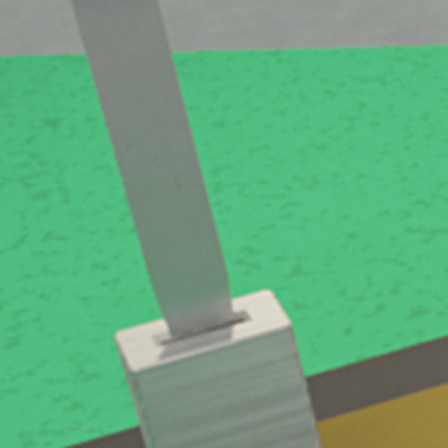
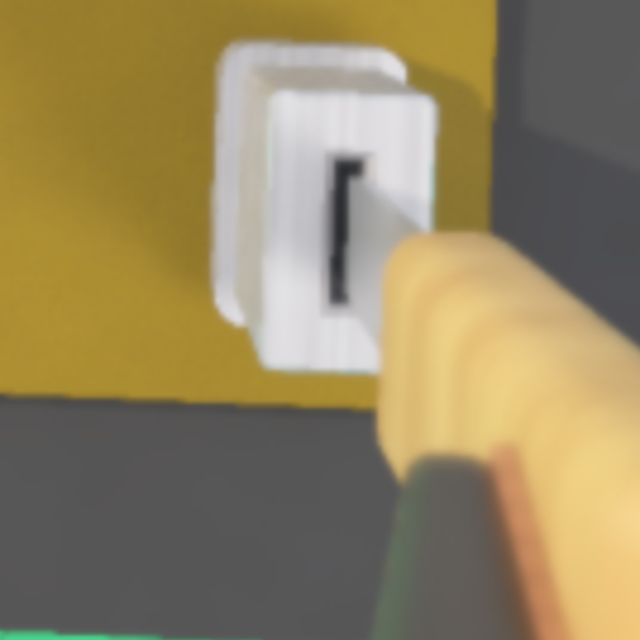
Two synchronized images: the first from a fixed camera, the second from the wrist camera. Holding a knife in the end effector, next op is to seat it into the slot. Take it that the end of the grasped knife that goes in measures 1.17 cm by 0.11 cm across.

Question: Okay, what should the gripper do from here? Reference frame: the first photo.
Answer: It's lined up and straight, so guide it straight in.
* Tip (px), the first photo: [202, 327]
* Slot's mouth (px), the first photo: [201, 328]
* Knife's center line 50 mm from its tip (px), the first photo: [118, 13]
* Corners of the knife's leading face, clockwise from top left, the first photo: [170, 335], [233, 317], [234, 319], [170, 337]
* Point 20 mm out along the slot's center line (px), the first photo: [169, 209]
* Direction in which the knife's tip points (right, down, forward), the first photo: [0.13, 0.83, 0.55]
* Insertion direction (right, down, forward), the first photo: [0.13, 0.83, 0.55]
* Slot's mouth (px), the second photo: [348, 234]
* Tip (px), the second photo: [351, 232]
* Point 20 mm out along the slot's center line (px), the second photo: [377, 269]
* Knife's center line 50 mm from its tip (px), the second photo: [435, 336]
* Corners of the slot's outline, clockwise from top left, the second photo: [335, 159], [367, 161], [362, 308], [330, 307]
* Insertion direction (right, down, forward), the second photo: [0.04, -0.01, 1.00]
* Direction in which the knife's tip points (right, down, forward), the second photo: [0.04, -0.02, 1.00]
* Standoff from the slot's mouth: 0.0002 m
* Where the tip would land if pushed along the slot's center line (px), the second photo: [350, 232]
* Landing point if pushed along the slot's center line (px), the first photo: [202, 328]
